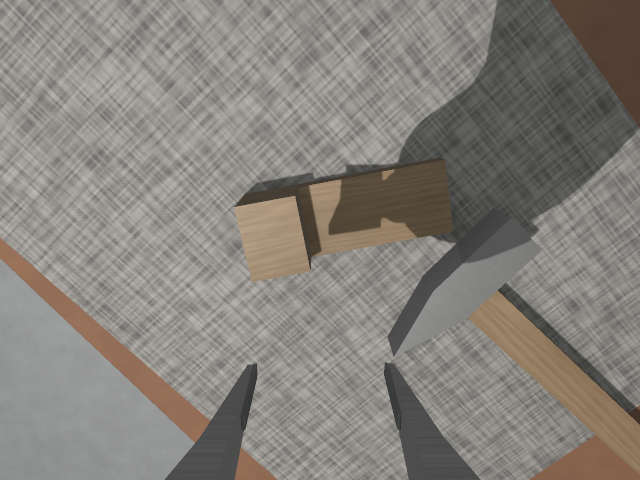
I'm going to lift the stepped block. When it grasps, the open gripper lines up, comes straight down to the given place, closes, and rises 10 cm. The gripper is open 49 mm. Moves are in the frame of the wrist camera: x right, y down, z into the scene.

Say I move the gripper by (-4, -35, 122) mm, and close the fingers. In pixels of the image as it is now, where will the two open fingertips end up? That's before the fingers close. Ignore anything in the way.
(276, 263) and (352, 262)

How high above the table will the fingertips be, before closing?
18 mm

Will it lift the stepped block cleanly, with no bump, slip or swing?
No.
